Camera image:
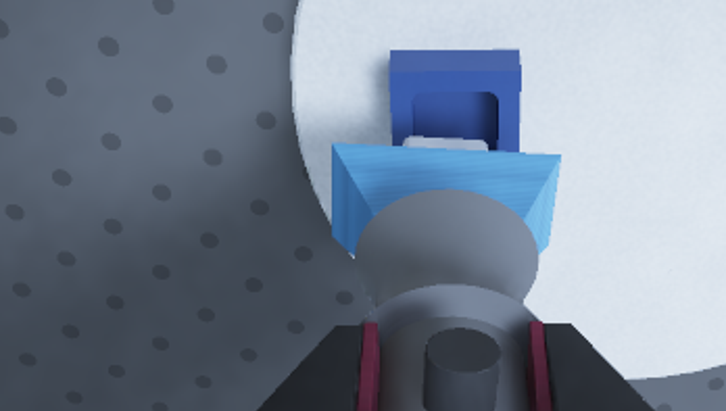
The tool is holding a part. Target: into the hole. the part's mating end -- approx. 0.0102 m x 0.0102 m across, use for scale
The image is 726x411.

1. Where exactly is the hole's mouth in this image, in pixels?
(455, 131)

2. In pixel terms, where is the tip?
(443, 174)

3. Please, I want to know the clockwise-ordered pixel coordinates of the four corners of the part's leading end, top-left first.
(405, 136), (485, 140), (479, 210), (402, 207)

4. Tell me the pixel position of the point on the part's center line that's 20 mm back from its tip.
(447, 263)

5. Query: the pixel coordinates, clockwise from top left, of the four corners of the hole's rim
(411, 92), (499, 91), (497, 169), (414, 170)

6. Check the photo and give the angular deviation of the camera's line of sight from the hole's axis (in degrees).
28

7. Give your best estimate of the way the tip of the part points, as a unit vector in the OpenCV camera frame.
[-0.04, -0.66, 0.75]

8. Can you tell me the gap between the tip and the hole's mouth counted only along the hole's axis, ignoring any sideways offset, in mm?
11

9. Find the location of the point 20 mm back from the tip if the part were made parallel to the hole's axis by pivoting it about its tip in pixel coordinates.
(443, 266)

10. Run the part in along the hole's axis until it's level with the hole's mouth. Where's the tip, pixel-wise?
(443, 131)

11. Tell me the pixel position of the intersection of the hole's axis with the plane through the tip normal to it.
(456, 175)

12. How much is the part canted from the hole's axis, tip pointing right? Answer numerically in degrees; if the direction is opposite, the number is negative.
-1

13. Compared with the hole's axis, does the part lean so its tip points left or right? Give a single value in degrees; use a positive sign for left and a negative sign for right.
1

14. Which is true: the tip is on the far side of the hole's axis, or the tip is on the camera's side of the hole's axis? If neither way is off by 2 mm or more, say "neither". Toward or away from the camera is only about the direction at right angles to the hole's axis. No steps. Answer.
neither

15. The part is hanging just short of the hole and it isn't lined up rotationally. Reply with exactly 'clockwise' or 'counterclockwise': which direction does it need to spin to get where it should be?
counterclockwise

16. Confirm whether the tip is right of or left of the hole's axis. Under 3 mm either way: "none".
none

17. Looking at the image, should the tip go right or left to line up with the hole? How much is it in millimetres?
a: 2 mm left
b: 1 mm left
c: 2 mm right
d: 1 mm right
c

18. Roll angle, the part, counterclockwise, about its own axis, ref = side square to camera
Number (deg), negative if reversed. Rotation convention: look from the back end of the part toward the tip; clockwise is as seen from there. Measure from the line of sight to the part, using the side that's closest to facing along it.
-6
